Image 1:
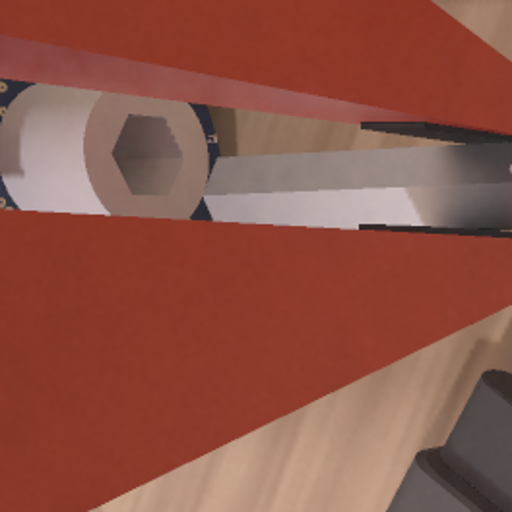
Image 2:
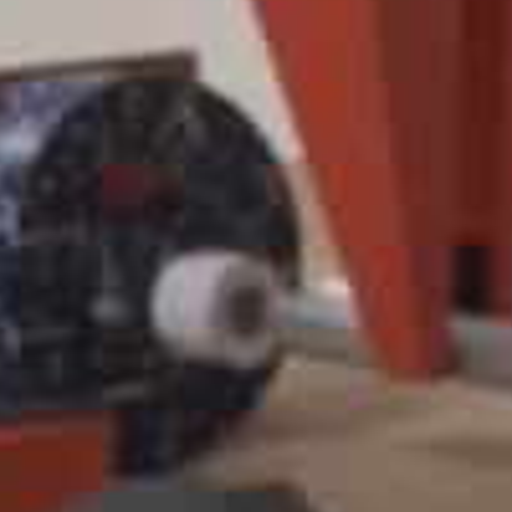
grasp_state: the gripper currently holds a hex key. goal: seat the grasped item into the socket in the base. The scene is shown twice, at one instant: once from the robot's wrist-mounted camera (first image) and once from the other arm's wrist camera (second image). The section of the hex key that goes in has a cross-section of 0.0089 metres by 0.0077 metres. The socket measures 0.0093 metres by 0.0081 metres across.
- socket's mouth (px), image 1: (149, 155)
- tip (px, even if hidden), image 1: (231, 198)
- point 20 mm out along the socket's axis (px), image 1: (304, 153)
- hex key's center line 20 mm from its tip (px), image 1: (399, 191)
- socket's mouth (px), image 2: (248, 311)
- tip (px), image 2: (279, 322)
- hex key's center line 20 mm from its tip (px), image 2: (388, 338)
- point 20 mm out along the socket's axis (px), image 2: (348, 322)
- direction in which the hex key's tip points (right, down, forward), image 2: [-0.80, -0.14, 0.58]
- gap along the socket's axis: 10.8 mm
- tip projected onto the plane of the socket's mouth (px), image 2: (226, 316)
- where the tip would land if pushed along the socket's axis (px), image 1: (149, 198)
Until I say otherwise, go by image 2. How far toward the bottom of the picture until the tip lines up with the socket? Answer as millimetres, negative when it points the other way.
-1.0
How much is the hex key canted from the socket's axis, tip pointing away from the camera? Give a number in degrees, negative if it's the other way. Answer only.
-2
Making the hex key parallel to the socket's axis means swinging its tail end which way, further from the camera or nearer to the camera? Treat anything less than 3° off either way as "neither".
neither
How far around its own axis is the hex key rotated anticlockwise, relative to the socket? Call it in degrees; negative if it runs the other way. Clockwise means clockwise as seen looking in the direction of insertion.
-2
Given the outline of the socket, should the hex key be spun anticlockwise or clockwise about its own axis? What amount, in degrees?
anticlockwise, 2°
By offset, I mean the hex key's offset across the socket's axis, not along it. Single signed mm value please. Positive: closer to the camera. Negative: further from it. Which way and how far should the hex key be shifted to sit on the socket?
-4.3
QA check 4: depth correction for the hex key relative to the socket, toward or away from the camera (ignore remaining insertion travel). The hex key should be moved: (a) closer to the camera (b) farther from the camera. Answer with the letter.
b
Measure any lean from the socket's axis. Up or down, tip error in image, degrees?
Up 2°
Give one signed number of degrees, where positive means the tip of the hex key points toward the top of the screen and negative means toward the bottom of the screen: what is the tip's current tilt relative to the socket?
2
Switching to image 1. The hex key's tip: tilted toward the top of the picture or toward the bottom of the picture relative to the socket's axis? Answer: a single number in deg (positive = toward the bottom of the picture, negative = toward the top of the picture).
+2
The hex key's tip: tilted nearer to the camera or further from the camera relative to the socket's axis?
nearer
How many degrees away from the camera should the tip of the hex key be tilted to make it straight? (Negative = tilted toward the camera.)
2°
